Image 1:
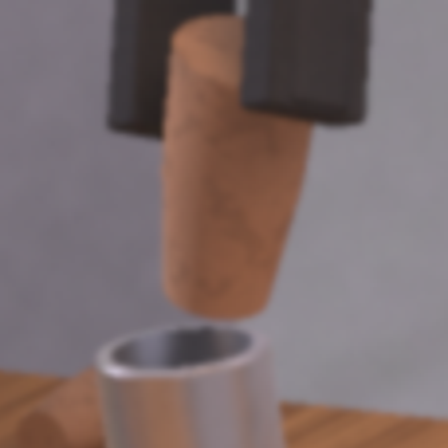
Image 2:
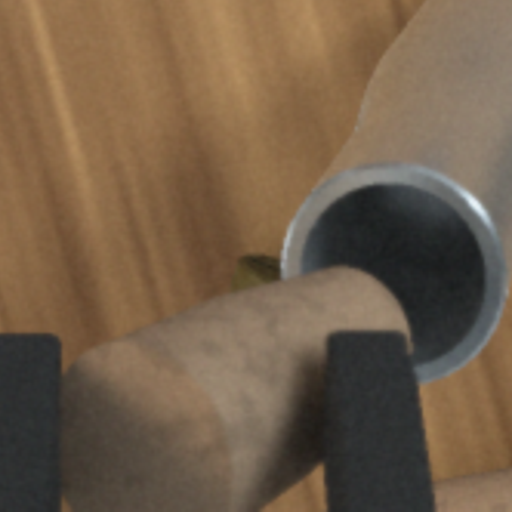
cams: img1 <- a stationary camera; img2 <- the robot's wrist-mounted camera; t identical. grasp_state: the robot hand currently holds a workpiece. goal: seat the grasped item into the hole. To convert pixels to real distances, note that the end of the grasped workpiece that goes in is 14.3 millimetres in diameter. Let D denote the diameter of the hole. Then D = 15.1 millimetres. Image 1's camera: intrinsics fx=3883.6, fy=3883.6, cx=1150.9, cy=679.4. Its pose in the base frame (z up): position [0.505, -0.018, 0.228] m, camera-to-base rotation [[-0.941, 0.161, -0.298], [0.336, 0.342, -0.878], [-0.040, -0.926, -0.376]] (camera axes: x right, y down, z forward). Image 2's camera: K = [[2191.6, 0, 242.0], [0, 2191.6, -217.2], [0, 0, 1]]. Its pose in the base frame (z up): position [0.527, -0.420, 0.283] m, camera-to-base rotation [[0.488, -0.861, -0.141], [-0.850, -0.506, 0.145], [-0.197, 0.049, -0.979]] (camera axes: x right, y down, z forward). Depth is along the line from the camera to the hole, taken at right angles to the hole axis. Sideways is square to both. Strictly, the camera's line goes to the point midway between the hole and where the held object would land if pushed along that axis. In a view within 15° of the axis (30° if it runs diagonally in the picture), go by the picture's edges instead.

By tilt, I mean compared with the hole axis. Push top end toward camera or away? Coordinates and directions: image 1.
away

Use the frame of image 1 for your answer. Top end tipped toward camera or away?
toward

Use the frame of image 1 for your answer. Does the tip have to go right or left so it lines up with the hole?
Left

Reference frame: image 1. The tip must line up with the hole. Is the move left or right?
Left

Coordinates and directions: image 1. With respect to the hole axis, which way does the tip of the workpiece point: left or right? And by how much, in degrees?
Left, 13°
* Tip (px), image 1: (216, 292)
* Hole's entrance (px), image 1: (182, 348)
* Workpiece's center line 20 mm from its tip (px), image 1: (239, 127)
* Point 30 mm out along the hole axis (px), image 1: (143, 68)
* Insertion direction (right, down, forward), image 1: [0.04, 0.93, 0.38]
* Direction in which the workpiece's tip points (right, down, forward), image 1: [-0.25, 0.79, 0.56]
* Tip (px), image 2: (349, 335)
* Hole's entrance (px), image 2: (392, 275)
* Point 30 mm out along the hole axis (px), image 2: (334, 396)
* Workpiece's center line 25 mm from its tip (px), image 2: (169, 436)
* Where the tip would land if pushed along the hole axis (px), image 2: (360, 315)
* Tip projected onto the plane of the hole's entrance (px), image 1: (223, 344)

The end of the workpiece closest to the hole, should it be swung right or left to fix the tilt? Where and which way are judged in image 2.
It should be swung left.

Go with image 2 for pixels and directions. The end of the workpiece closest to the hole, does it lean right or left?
It leans right.
